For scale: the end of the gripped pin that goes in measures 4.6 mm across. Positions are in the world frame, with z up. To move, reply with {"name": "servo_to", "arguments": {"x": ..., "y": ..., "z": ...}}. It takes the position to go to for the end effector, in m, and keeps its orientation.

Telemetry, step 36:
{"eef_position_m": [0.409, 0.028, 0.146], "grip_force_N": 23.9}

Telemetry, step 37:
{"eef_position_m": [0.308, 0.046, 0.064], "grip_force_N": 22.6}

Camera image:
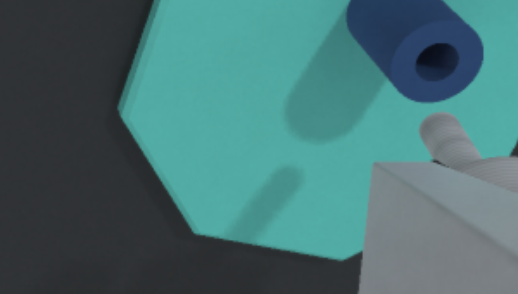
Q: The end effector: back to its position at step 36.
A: {"name": "servo_to", "arguments": {"x": 0.409, "y": 0.028, "z": 0.146}}
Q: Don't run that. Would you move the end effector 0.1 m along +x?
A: {"name": "servo_to", "arguments": {"x": 0.408, "y": 0.046, "z": 0.064}}
